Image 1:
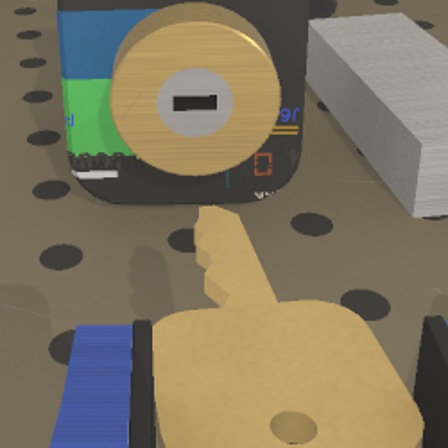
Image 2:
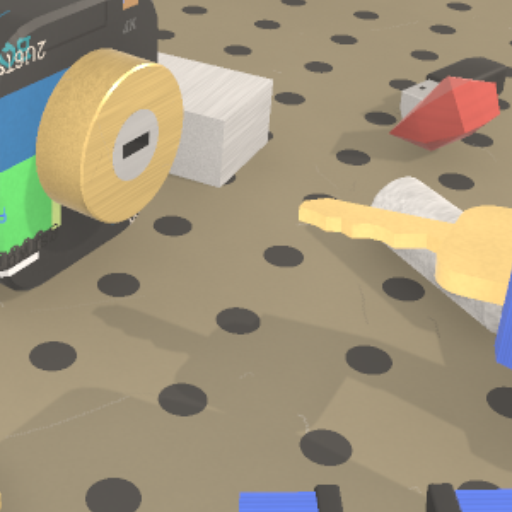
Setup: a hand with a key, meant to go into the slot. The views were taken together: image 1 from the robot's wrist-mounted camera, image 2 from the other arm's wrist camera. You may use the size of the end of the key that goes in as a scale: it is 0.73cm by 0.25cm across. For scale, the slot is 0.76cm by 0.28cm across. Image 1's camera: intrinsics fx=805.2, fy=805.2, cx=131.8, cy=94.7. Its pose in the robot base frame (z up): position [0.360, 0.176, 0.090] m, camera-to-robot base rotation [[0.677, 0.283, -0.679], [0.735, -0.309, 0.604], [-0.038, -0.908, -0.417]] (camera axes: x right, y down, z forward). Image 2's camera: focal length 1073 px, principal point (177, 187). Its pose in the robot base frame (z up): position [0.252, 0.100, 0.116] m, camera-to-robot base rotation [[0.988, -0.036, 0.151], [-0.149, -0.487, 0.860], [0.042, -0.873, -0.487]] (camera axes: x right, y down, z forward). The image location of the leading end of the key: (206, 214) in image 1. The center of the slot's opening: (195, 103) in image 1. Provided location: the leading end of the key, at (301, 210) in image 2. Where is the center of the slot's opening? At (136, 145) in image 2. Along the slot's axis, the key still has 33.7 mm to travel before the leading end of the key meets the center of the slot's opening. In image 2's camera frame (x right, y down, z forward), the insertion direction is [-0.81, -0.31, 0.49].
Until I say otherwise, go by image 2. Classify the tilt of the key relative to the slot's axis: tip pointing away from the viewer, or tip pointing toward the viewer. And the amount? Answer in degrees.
Toward, 3°
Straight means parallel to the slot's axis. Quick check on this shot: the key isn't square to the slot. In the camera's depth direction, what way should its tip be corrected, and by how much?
Away from the camera, 3°
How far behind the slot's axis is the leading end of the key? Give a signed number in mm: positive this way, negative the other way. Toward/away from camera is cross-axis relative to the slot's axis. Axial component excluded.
0
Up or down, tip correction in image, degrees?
Up 8°
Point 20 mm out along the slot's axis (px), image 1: (201, 159)
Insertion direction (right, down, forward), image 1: [0.03, -0.42, 0.91]
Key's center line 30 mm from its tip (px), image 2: (488, 250)
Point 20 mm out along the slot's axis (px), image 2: (230, 180)
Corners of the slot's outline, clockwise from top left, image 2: (122, 145), (149, 130), (148, 144), (122, 159)
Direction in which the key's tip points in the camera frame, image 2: [-0.88, -0.19, 0.44]
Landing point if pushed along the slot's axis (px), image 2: (136, 148)
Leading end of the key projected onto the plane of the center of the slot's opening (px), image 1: (195, 107)
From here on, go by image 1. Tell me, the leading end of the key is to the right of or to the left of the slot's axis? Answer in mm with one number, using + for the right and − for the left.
0
